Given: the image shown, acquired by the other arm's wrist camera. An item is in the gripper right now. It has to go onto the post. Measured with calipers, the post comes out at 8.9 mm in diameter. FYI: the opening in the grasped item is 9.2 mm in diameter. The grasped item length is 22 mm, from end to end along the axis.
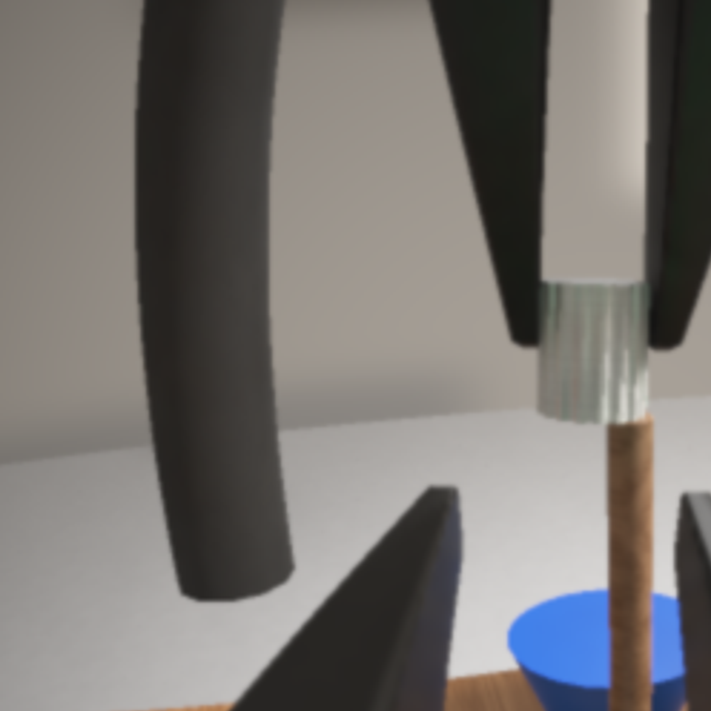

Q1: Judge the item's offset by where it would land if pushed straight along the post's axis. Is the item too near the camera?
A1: Yes
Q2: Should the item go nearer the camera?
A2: No
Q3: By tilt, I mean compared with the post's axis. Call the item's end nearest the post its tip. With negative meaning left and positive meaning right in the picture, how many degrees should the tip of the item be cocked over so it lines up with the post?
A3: 3°
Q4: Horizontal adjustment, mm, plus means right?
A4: 7 mm
